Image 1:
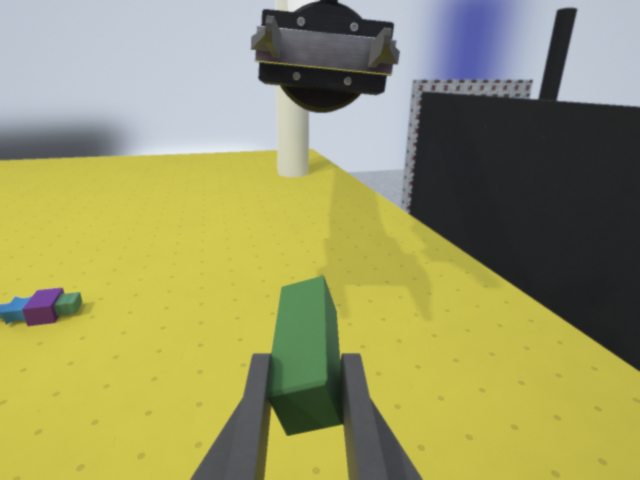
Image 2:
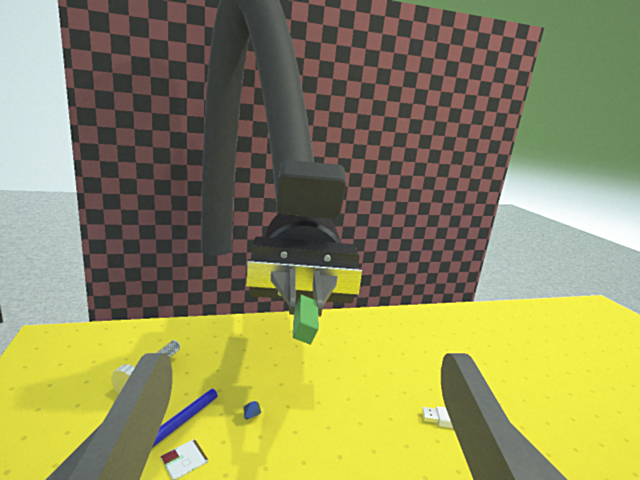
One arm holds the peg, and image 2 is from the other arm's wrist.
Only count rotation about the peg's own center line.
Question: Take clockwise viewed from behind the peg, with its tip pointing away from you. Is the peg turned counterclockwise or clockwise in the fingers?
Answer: counterclockwise
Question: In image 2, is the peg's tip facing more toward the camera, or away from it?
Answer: toward
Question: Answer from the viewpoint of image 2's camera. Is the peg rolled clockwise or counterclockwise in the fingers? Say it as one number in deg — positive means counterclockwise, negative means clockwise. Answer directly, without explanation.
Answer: -18
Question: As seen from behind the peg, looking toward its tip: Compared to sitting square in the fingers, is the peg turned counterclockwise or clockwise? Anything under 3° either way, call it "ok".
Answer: counterclockwise
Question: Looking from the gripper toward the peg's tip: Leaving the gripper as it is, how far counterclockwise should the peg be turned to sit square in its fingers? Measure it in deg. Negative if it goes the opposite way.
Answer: -18
